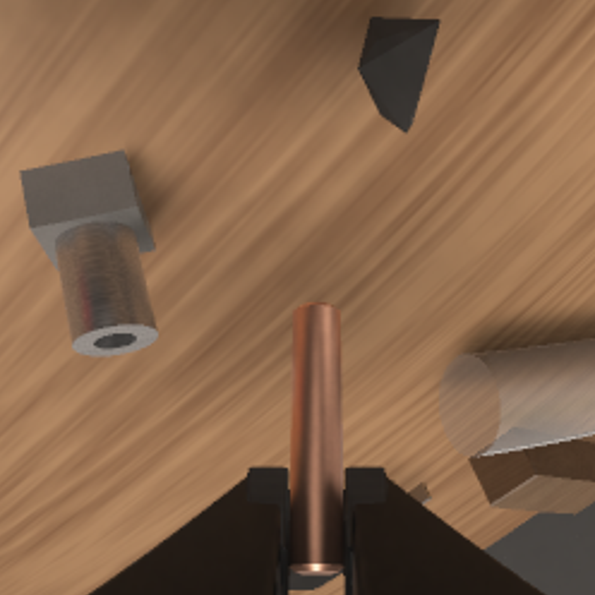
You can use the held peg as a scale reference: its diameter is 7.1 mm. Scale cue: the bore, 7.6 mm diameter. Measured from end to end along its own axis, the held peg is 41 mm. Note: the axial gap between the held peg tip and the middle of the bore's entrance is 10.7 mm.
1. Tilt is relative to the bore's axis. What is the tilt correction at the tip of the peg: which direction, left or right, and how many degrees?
Left, 17°
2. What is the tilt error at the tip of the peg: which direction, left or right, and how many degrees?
Right, 17°
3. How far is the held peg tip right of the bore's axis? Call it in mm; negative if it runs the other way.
32.4
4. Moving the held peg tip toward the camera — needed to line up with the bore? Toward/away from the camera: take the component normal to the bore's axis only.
No
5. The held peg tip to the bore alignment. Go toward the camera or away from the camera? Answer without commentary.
Away
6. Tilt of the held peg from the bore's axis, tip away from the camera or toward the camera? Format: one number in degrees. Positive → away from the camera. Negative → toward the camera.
2
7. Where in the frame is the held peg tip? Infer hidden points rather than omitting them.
[316, 308]
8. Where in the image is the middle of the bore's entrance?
[115, 341]
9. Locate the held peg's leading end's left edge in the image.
[298, 308]
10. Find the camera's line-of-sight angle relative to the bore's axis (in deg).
70 degrees
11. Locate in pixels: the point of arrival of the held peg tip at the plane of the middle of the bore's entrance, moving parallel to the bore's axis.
[296, 248]
